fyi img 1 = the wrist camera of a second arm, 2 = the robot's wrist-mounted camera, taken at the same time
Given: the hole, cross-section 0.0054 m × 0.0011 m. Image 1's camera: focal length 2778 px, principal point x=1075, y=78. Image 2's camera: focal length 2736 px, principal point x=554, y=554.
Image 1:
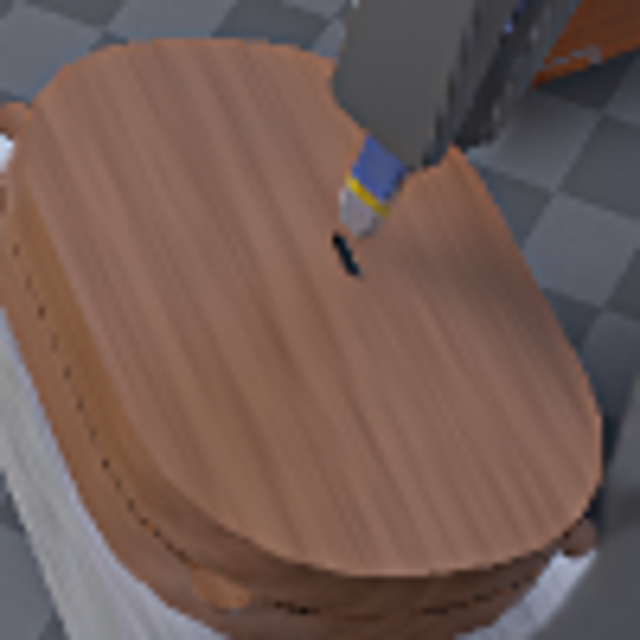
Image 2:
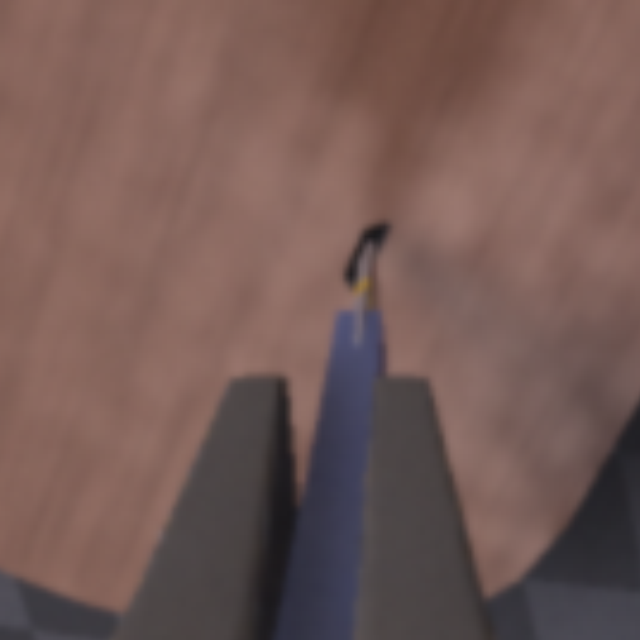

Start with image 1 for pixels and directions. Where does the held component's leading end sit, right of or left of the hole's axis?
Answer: Left
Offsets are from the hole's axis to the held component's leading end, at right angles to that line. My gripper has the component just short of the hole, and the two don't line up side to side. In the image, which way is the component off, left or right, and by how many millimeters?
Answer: Left, 0.9 mm
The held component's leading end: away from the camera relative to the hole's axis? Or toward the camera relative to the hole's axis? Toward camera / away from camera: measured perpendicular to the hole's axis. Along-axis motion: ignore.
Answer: Away
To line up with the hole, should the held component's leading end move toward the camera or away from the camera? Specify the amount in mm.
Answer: Toward, 1.2 mm
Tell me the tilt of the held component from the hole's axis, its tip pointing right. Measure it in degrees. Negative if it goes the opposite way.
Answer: 0
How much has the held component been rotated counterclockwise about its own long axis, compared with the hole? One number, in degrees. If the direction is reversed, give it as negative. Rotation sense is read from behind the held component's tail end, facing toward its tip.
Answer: 24
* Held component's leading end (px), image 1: x=349, y=227
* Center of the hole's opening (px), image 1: x=345, y=255
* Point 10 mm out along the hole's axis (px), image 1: x=387, y=182
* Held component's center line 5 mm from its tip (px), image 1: x=370, y=190
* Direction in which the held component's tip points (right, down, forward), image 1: [-0.51, 0.70, 0.51]
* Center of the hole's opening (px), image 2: x=364, y=256
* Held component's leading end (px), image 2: x=371, y=263
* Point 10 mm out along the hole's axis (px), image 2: x=349, y=377
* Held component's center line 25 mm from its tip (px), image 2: x=332, y=596
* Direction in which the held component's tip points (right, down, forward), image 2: [0.03, -0.73, 0.68]
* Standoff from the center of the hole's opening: 2.2 mm
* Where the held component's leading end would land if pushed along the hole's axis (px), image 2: x=374, y=238
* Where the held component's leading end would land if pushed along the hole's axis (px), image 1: x=340, y=243
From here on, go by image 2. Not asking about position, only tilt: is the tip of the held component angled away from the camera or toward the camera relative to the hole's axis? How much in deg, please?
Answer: 0 degrees
